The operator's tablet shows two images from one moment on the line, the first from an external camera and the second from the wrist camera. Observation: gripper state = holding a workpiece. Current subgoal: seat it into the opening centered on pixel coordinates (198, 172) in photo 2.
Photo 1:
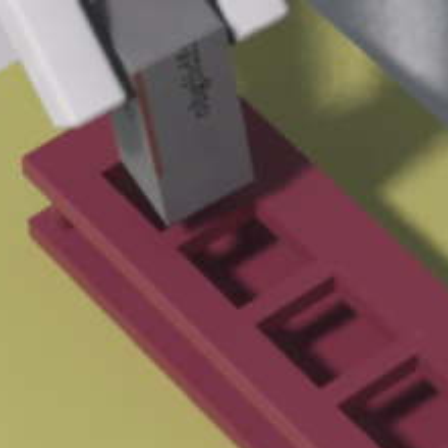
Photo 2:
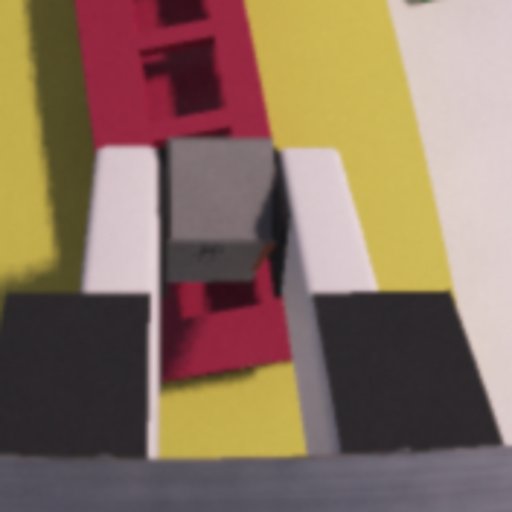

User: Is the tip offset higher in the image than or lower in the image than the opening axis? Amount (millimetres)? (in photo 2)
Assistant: lower, 19 mm

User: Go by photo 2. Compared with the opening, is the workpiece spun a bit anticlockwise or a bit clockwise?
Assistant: clockwise

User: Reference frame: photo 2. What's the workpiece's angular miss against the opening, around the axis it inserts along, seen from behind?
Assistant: 9.0 degrees clockwise

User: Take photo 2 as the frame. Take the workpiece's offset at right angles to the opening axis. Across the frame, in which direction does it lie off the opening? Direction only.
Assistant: right

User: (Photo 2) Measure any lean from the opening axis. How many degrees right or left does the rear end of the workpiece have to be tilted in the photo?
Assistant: 7.4° left.

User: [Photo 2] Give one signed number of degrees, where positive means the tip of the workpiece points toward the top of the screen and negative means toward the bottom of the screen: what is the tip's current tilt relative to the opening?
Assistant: -1.5
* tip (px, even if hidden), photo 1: (187, 171)
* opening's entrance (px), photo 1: (247, 253)
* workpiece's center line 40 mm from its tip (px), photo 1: (160, 46)
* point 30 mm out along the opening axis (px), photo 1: (245, 152)
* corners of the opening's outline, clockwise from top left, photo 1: (175, 247), (255, 198), (319, 258), (238, 309)
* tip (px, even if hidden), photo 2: (208, 240)
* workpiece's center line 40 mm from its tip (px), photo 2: (218, 201)
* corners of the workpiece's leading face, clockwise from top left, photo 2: (169, 203), (245, 203), (247, 278), (169, 278)
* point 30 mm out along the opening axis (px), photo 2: (185, 138)
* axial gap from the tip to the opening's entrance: 8 mm
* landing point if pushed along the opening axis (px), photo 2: (210, 245)
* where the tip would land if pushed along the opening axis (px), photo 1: (188, 196)

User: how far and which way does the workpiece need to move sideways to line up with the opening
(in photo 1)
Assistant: 11 mm right

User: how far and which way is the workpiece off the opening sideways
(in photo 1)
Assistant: 11 mm left
